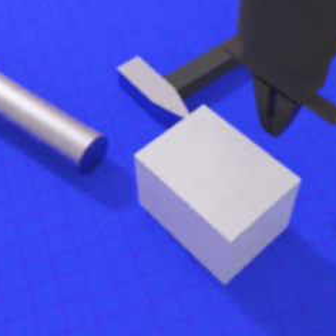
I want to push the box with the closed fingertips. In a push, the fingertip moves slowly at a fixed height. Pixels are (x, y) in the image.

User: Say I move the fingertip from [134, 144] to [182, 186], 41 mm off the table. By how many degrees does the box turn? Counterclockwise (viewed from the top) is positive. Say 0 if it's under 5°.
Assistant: 17
